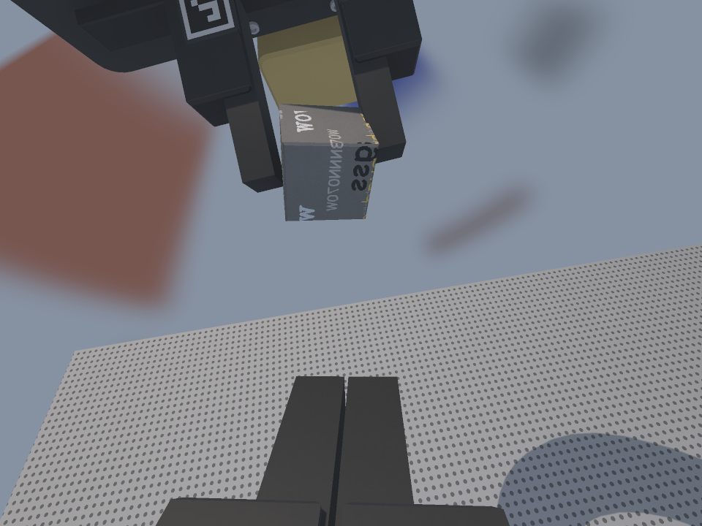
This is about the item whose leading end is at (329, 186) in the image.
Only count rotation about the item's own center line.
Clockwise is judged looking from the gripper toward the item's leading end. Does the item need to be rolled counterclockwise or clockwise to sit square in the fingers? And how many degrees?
clockwise, 18°

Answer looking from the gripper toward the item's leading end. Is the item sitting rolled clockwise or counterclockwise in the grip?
counterclockwise
